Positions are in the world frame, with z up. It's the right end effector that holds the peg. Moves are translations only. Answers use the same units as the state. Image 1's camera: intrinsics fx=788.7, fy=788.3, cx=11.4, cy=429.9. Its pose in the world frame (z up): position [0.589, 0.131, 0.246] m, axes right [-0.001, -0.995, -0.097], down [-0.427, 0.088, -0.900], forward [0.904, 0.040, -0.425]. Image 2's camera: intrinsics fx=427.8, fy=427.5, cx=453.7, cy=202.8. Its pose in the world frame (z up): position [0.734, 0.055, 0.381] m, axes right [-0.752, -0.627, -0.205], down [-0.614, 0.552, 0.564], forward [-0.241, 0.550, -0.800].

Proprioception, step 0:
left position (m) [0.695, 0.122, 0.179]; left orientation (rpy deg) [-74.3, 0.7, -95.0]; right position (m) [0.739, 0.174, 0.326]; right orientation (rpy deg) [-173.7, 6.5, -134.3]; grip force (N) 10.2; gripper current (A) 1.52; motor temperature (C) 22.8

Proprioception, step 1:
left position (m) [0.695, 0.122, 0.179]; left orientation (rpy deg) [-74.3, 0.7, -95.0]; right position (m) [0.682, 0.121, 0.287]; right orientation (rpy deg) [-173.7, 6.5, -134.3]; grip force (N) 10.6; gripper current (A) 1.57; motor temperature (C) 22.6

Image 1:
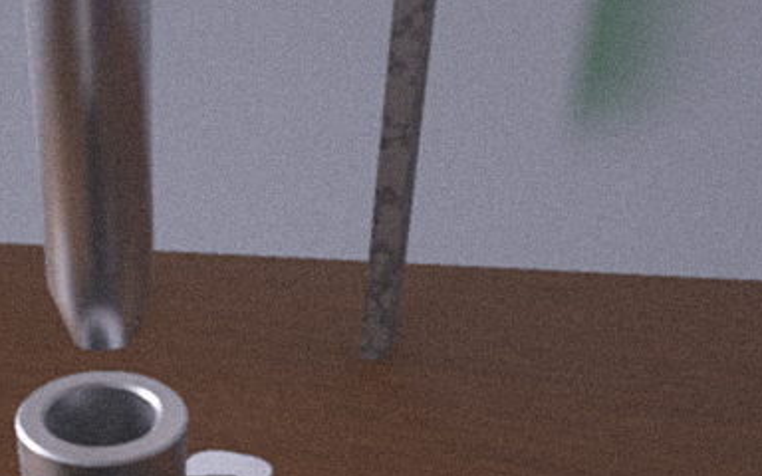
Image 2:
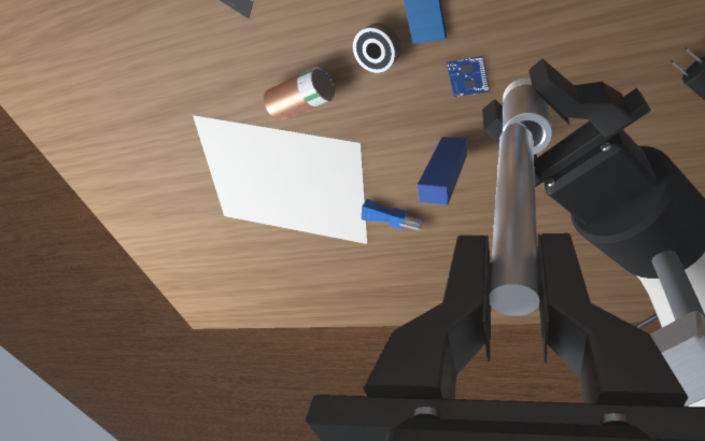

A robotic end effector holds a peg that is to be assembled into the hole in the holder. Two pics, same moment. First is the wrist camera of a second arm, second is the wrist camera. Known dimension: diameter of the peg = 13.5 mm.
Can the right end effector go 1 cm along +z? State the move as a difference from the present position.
[0.000, 0.000, 0.010]
